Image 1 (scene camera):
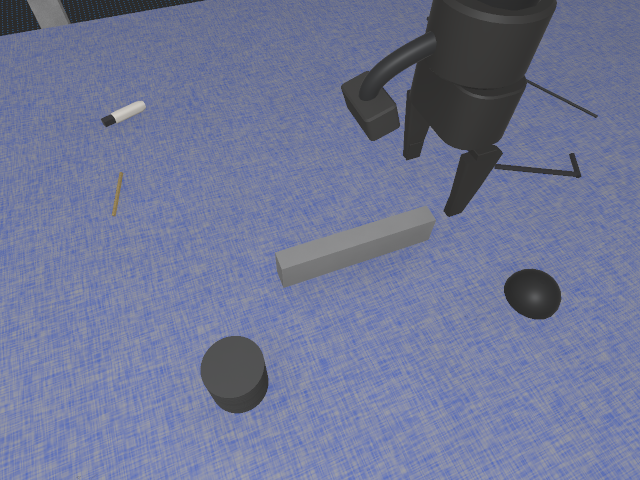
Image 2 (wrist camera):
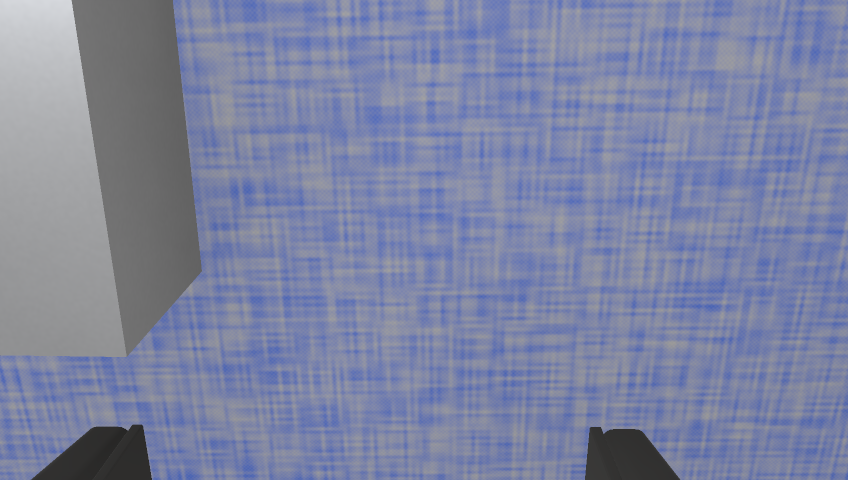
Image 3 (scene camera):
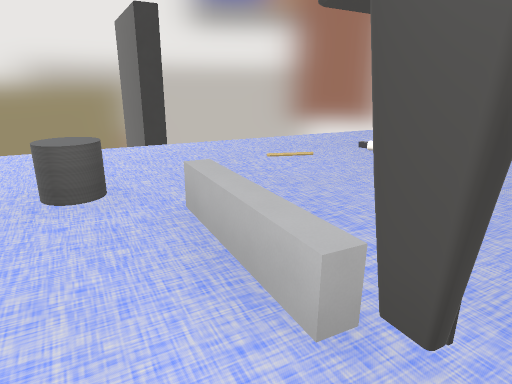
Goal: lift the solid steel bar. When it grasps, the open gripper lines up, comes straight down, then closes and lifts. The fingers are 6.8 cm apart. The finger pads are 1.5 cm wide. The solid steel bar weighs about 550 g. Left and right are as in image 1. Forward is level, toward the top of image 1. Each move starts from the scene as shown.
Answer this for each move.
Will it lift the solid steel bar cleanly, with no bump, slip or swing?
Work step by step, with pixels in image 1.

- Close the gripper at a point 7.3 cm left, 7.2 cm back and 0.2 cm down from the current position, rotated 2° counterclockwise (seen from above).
Open fingertips: [340, 217] and [376, 277]
Their height above the table: 1.7 cm
Way in: clear.
The fingers overlap it by 1.2 cm from their tips.
Width at the pads: 1.6 cm
Once gripped, the pads press on it head-on.
Weight: about 550 g
Center of mass: [356, 245], 0.1 cm horizontally from the middle of where it's gripped
The pads can hold that.
Answer: Yes.

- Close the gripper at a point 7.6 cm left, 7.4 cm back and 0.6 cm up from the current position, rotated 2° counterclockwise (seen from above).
Open fingertips: [337, 213] and [373, 275]
Their height above the table: 2.5 cm
Way in: clear.
The fingers overlap it by 0.5 cm from their tips.
Width at the pads: 1.7 cm
Once gripped, the pads press on it head-on.
Weight: about 550 g
Center of mass: [356, 245], 0.4 cm horizontally from the middle of where it's gripped
The pads can hold that.
Answer: Yes.

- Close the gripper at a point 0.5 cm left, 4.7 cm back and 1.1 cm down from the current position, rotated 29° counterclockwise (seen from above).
Open fingertips: [398, 211] and [463, 249]
Their height above the table: 0.9 cm
Way in: clear.
The fingers overlap it by 2.1 cm from their tips.
They meet a corner or a slope.
That's too steep for friction to hold.
Answer: No.

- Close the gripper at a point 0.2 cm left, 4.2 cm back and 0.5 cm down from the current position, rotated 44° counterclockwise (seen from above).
Open fingertips: [398, 208] and [472, 233]
Their height above the table: 1.5 cm
Way in: clear.
The fingers overlap it by 1.5 cm from their tips.
They only catch its edge, so the first finger pushes it aside.
Answer: No.

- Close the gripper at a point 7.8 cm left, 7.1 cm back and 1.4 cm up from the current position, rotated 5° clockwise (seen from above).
Open fingertips: [339, 203] and [367, 267]
Their height above the table: 3.4 cm
Way in: clear.
Between the pads: nothing. They close 0.4 cm short of it.
Answer: No.

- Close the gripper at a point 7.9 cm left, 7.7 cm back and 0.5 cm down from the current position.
Open fingertips: [334, 223] and [367, 285]
Their height above the table: 1.4 cm
Way in: clear.
The fingers overlap it by 1.6 cm from their tips.
Width at the pads: 1.6 cm
Once gripped, the pads press on it head-on.
Weight: about 550 g
Center of mass: [356, 245], 0.8 cm horizontally from the middle of where it's gripped
The pads can hold that.
Answer: Yes.
